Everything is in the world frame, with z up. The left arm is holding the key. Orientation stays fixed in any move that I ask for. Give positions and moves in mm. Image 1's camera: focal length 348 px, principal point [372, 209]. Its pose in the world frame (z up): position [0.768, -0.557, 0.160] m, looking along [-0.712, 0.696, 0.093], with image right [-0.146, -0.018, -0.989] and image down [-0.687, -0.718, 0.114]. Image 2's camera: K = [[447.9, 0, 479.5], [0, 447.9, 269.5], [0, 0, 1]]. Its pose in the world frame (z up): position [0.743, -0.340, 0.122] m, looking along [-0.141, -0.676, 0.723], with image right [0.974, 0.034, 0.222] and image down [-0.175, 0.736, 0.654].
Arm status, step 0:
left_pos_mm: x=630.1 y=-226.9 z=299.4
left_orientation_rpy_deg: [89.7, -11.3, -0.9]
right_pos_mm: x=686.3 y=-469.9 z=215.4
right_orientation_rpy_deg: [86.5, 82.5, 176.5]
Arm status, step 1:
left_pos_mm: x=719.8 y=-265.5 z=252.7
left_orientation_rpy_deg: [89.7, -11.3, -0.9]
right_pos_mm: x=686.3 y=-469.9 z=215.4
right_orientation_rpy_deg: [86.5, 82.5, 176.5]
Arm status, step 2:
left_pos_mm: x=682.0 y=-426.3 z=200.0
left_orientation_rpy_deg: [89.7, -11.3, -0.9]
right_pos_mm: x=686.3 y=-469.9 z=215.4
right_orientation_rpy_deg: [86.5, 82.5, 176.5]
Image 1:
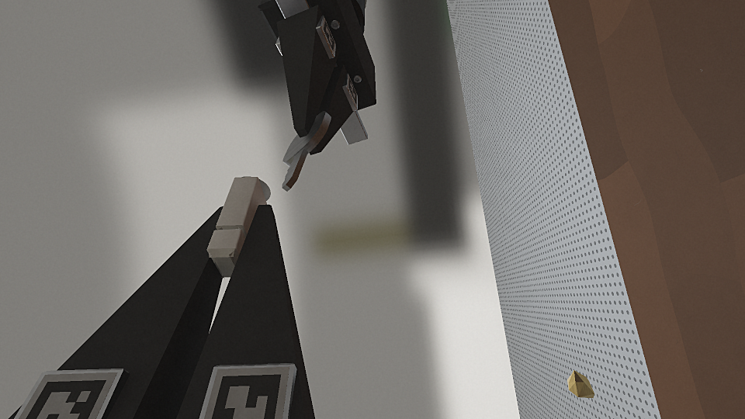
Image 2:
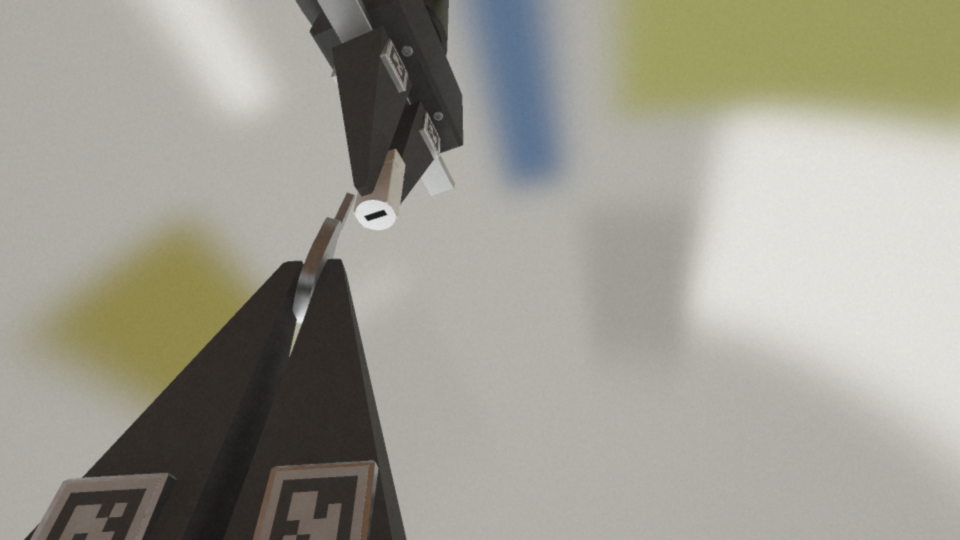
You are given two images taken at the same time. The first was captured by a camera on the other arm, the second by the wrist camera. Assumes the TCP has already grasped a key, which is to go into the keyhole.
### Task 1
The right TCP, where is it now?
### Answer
x=686.3 y=-469.9 z=215.4
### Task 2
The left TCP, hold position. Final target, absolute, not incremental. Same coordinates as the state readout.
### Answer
x=682.0 y=-426.3 z=200.0
